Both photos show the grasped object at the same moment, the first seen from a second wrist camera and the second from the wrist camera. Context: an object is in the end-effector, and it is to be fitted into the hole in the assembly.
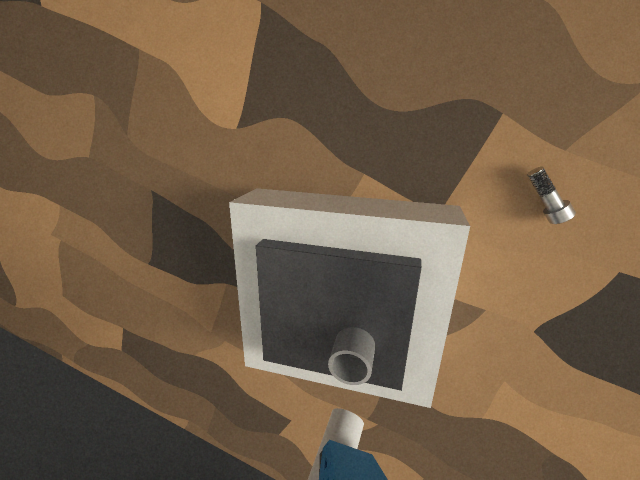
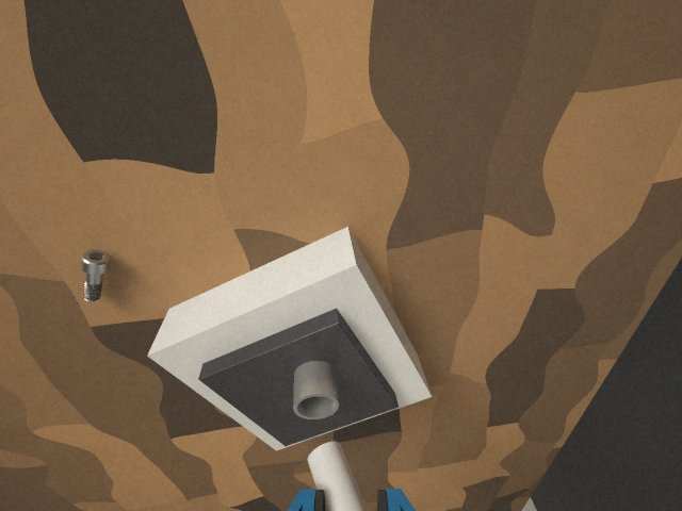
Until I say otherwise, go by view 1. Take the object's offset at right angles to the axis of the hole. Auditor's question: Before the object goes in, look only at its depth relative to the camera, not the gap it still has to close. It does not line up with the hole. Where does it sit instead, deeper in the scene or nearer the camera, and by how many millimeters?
Deeper in the scene, 3.4 mm
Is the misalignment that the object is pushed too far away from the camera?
Yes
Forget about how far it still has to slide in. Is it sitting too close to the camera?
No
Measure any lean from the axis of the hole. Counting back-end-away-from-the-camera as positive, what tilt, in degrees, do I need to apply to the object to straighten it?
-17 degrees
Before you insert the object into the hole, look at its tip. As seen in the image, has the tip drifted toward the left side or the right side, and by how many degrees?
The right side, 6 degrees
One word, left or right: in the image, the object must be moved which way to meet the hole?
left
